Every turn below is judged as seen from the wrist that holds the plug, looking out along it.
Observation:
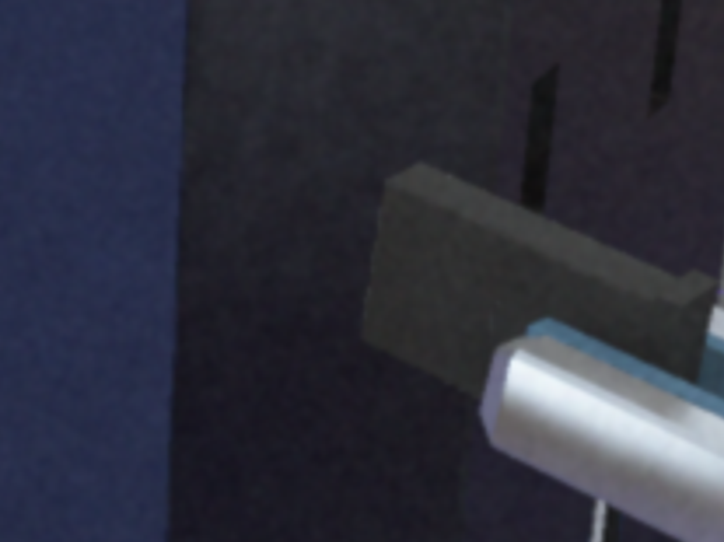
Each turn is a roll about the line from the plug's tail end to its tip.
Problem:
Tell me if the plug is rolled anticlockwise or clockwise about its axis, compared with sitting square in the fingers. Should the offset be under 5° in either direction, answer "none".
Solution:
anticlockwise
